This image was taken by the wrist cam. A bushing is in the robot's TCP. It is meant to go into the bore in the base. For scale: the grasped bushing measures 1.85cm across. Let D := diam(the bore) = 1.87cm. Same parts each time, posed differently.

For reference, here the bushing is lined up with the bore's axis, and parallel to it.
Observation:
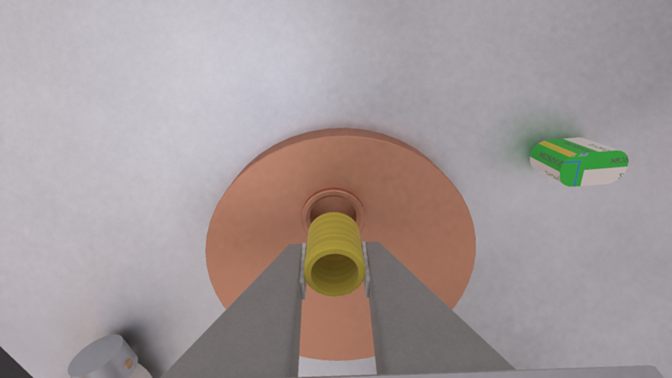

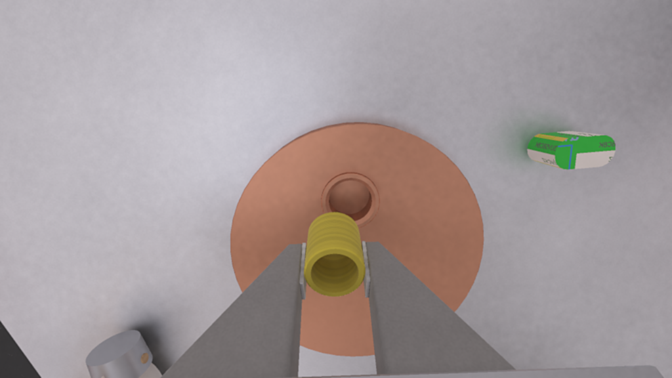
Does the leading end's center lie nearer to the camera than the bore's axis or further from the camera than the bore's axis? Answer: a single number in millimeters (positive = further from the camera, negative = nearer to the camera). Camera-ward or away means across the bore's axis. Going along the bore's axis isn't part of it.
4.0

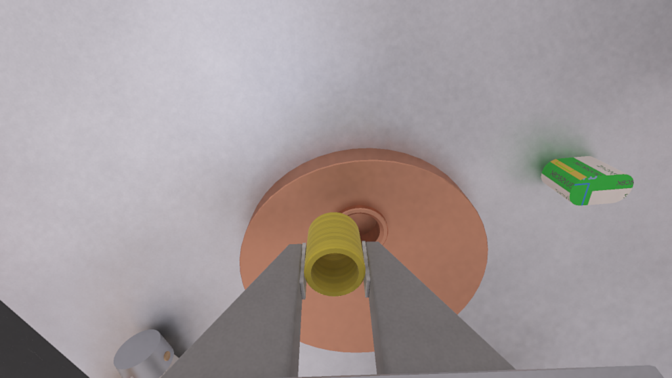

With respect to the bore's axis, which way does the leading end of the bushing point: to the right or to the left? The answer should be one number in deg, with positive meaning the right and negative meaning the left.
0

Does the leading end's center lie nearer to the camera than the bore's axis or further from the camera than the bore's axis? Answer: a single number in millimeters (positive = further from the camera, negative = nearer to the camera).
-12.9

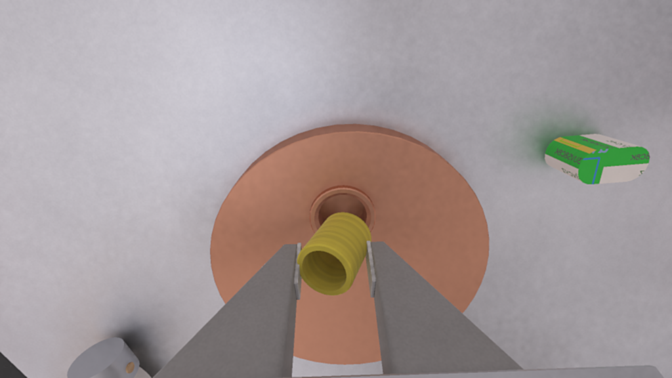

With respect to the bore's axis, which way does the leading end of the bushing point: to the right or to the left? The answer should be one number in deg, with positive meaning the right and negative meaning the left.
21

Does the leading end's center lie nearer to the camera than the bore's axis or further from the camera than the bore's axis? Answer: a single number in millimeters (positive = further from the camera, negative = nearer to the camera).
2.5

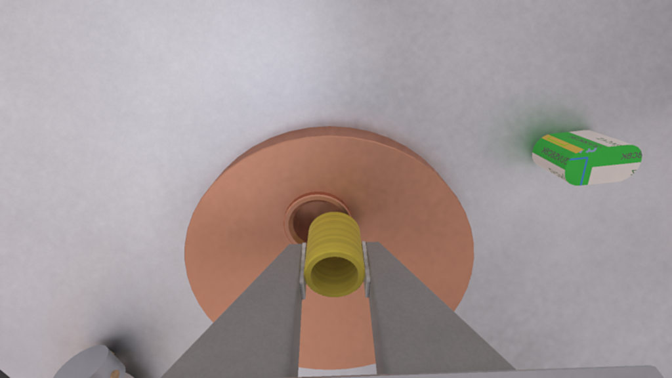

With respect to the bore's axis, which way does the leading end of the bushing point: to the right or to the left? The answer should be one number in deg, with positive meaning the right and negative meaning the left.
0

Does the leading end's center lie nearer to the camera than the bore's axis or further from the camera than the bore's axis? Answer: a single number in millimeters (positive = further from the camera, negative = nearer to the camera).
1.5

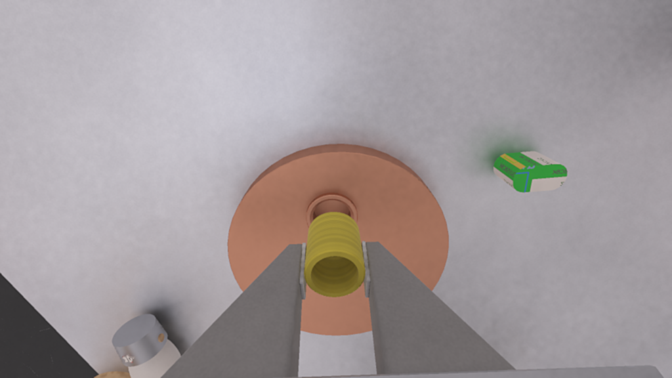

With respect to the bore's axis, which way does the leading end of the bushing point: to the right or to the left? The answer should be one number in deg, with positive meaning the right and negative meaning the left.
0

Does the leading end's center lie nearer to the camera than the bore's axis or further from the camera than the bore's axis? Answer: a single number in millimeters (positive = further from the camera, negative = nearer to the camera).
-14.7
